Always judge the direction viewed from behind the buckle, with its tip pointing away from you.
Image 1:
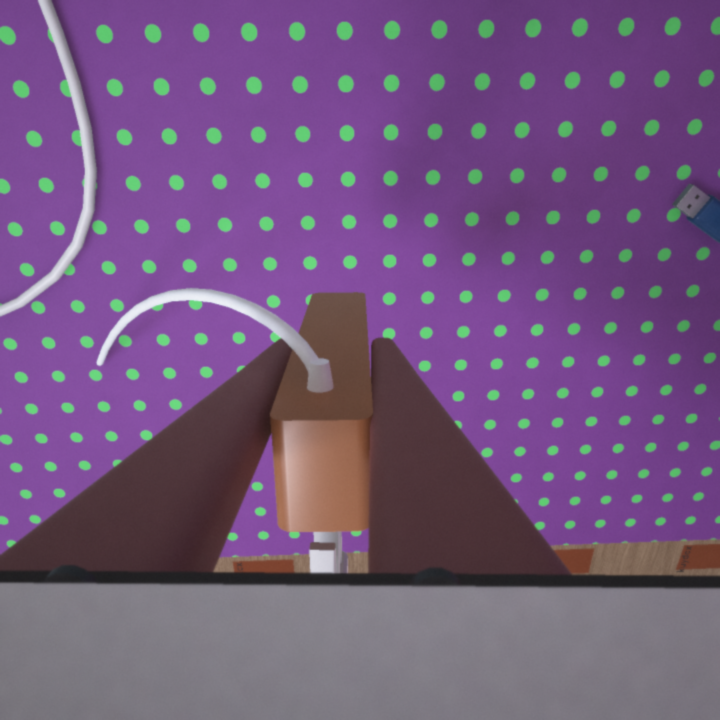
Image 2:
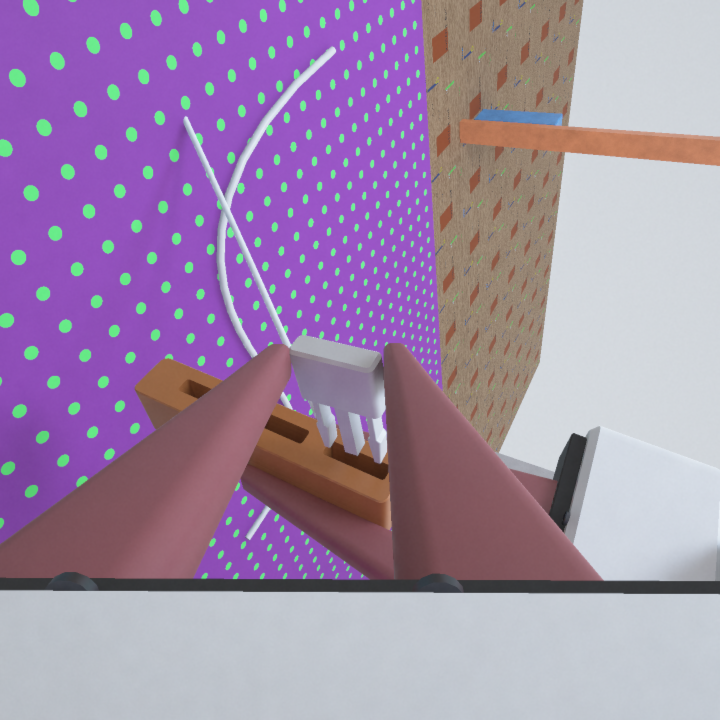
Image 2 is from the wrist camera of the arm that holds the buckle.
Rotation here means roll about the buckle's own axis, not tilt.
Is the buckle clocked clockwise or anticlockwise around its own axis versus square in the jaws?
clockwise
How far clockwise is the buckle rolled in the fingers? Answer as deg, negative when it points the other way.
25
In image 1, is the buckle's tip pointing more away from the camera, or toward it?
toward
